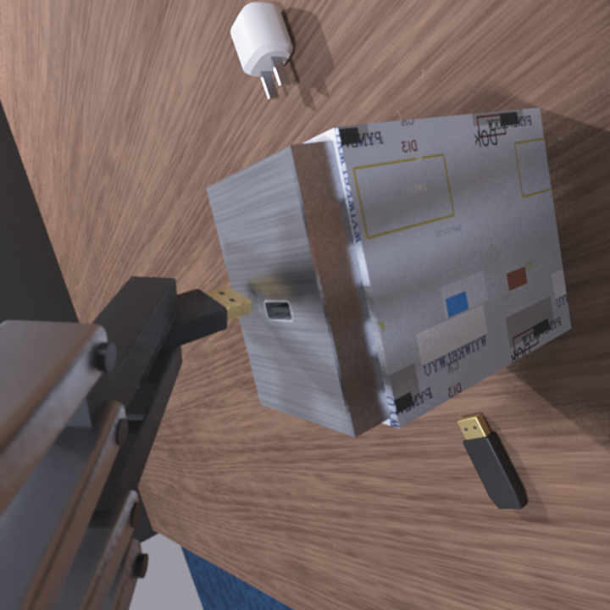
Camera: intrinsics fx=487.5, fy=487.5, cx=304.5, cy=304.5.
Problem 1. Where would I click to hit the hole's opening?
(278, 310)
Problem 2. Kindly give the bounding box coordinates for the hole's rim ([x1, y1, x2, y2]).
[264, 301, 292, 320]
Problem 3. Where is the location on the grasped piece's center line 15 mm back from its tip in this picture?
(195, 313)
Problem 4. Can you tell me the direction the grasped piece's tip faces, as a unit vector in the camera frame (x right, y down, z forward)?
[0.75, -0.28, 0.60]
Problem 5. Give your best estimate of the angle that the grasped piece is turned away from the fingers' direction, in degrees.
48 deg
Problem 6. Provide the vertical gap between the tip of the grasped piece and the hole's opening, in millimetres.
3 mm
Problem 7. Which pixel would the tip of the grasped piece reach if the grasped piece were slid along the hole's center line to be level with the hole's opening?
(247, 296)
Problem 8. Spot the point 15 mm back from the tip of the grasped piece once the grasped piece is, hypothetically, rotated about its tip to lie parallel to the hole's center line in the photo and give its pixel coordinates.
(193, 313)
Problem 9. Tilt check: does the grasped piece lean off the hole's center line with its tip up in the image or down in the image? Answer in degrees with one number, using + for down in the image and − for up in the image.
-1
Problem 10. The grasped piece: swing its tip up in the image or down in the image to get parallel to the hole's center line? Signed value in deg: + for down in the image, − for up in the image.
1
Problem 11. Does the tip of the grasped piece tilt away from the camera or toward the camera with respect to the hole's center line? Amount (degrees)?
Away, 5 deg
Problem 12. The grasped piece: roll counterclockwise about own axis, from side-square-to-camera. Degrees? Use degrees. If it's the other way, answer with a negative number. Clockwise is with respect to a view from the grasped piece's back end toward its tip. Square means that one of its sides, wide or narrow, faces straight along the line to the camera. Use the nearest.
-32
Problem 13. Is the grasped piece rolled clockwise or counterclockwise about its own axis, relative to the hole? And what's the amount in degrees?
Clockwise, 25 deg
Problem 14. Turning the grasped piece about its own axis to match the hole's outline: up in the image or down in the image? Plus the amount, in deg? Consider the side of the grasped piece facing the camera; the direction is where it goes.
Up, 25 deg
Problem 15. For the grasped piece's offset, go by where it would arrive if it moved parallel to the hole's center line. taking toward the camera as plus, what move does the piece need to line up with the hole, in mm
+15 mm
